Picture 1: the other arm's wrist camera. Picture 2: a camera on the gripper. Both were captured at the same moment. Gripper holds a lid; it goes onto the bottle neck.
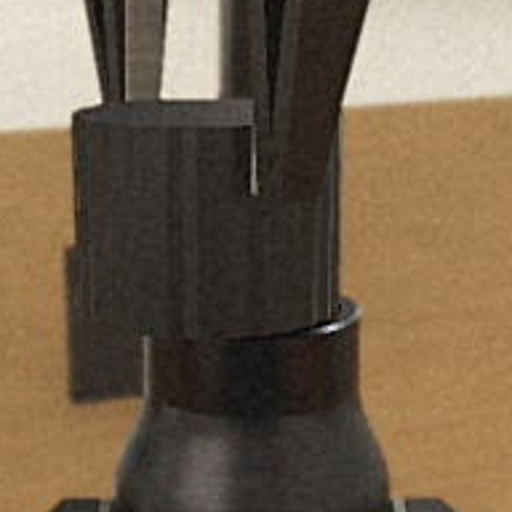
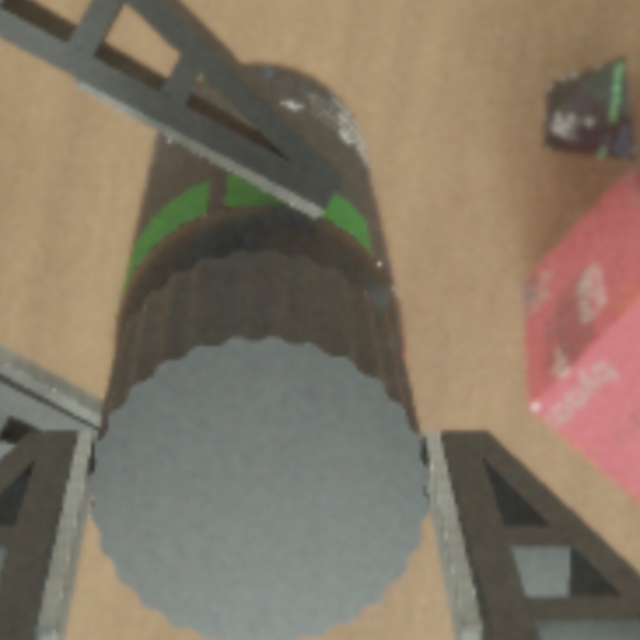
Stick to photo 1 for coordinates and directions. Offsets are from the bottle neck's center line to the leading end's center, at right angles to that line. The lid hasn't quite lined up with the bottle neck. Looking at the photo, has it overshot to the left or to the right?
It has overshot to the left.

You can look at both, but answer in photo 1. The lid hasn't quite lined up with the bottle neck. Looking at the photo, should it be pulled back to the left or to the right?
It should be pulled back to the right.

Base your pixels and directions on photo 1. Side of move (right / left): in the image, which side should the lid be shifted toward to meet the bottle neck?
Right

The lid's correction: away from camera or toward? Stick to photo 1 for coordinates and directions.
Away from the camera.

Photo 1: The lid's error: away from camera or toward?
Toward the camera.
